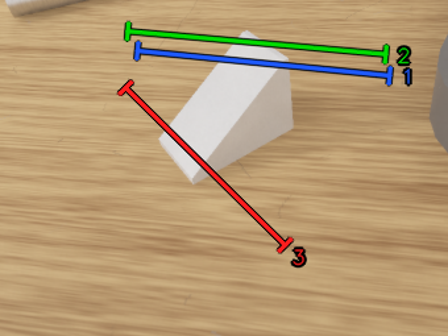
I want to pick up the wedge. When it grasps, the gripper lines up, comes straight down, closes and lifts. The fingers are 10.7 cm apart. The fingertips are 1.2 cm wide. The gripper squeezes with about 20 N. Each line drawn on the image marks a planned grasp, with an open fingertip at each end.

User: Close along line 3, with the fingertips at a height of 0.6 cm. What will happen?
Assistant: It's held firmly, and lifts cleanly.
